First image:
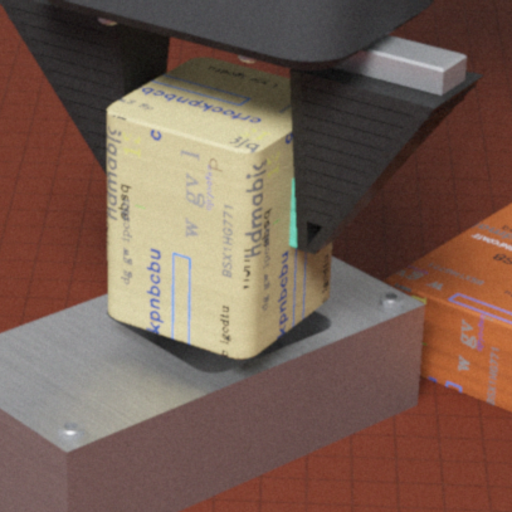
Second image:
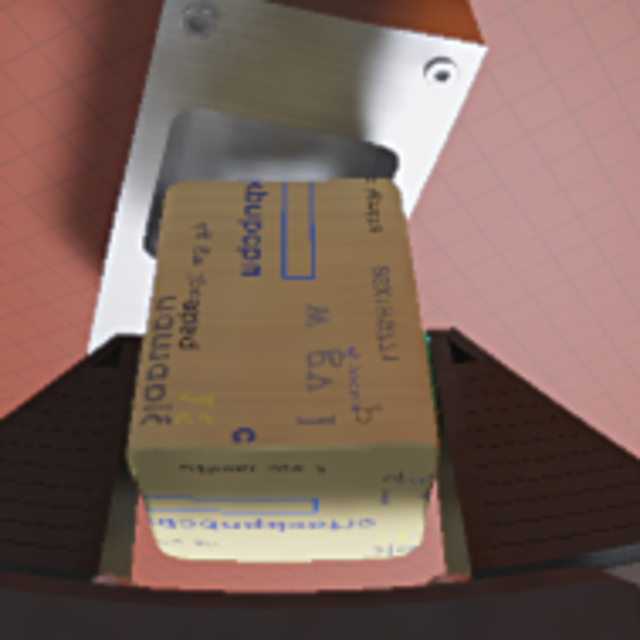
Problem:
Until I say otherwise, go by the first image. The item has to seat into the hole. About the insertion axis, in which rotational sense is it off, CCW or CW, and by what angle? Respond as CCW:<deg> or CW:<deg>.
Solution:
CCW:16

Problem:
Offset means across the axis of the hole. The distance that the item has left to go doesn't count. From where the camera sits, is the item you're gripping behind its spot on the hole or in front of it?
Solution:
In front

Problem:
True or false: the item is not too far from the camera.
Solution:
True
